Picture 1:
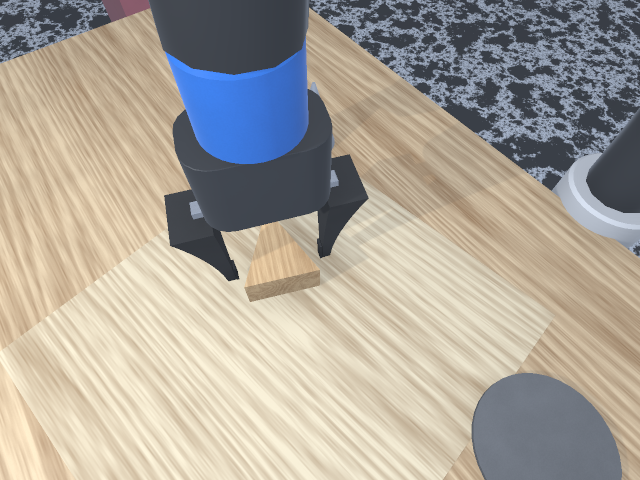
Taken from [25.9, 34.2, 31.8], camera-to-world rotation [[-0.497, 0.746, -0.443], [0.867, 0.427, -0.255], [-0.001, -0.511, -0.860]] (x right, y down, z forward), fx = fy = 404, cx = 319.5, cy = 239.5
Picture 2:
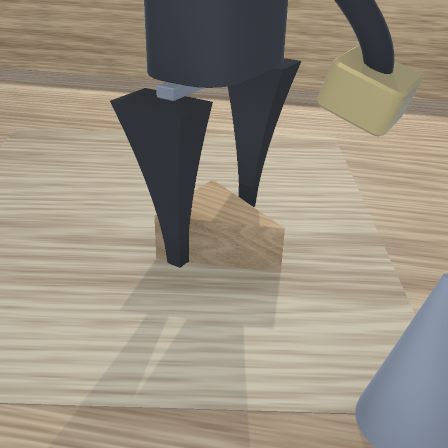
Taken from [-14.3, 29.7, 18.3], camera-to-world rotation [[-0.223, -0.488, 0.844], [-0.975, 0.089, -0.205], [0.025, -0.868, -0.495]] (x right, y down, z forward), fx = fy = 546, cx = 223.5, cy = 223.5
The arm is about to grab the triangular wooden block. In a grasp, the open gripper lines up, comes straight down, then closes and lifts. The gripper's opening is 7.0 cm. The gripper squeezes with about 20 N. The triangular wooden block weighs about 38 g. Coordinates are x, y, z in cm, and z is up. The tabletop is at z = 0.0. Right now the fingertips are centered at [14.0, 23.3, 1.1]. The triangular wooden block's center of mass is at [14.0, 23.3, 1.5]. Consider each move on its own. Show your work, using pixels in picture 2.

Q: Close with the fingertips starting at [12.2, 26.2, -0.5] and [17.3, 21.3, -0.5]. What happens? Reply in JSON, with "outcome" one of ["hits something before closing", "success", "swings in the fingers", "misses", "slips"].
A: Open fingertips: [174, 275] and [233, 226]
Their height above the table: -0.5 cm
Way in: a finger hits the table at [177, 272].
Answer: {"outcome": "hits something before closing"}

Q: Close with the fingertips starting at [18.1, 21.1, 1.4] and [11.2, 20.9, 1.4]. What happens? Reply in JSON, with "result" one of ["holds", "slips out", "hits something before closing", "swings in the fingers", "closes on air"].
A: Open fingertips: [234, 196] and [266, 250]
Their height above the table: 1.4 cm
Way in: a finger hits the triangular wooden block at [270, 227].
Answer: {"result": "hits something before closing"}

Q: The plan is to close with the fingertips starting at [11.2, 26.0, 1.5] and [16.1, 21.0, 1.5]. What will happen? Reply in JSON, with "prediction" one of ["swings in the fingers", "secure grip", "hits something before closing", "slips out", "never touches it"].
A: Open fingertips: [179, 256] and [243, 208]
Their height above the table: 1.5 cm
Way in: clear.
The fingers overlap it by 1.5 cm from their tips.
Width at the pads: 4.2 cm
Once gripped, the pads press on it about 25° from head-on.
Weight: about 38 g
Center of mass: [216, 227], 0.1 cm horizontally from the middle of where it's gripped
The pads can hold that.
Answer: {"prediction": "secure grip"}

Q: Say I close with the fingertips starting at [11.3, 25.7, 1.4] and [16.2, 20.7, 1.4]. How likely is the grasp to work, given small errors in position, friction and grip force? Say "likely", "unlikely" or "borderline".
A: Open fingertips: [184, 255] and [247, 208]
Their height above the table: 1.4 cm
Way in: clear.
The fingers overlap it by 1.6 cm from their tips.
Width at the pads: 4.1 cm
Once gripped, the pads press on it about 25° from head-on.
Weight: about 38 g
Center of mass: [216, 227], 0.2 cm horizontally from the middle of where it's gripped
The pads can hold that.
Answer: likely

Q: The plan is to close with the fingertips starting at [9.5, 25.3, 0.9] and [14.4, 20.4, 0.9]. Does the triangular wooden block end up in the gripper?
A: Open fingertips: [196, 281] and [259, 228]
Their height above the table: 0.9 cm
Way in: clear.
The fingers overlap it by 2.1 cm from their tips.
Width at the pads: 2.6 cm
Once gripped, the pads press on it about 25° from head-on.
Weight: about 38 g
Center of mass: [216, 227], 1.8 cm horizontally from the middle of where it's gripped
The pads can hold that.
Answer: Yes.
